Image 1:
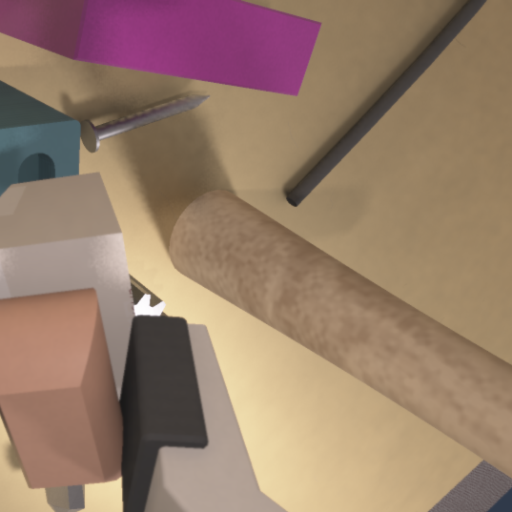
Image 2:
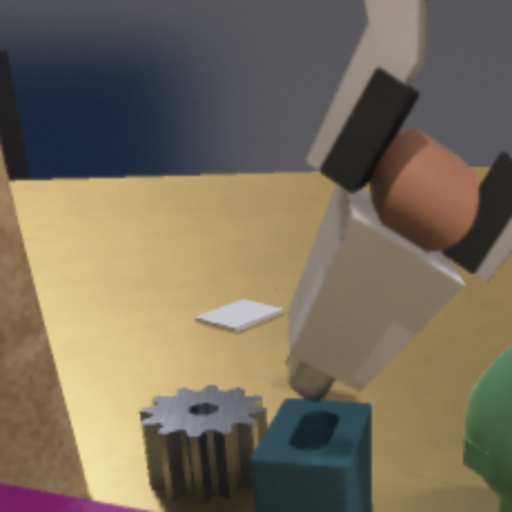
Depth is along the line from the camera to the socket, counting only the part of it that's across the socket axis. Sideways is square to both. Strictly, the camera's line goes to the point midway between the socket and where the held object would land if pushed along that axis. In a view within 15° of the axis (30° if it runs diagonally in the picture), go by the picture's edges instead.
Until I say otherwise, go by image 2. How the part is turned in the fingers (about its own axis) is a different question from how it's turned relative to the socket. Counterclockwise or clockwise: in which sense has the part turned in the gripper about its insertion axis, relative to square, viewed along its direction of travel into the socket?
Counterclockwise

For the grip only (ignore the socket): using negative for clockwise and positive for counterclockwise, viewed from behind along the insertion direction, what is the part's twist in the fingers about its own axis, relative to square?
14°

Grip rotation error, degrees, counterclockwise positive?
+14°

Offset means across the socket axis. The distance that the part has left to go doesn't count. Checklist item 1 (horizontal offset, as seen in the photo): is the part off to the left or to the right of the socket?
Left

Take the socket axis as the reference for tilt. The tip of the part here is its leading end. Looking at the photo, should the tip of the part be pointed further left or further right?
It should be pointed further right.

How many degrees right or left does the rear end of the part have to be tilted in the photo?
32° left.

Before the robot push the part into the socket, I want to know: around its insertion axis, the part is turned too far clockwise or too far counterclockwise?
Too far counterclockwise

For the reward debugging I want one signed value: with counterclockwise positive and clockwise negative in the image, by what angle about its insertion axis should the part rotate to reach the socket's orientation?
-14°

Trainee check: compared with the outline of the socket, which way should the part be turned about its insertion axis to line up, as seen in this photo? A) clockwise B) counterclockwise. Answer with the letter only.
A
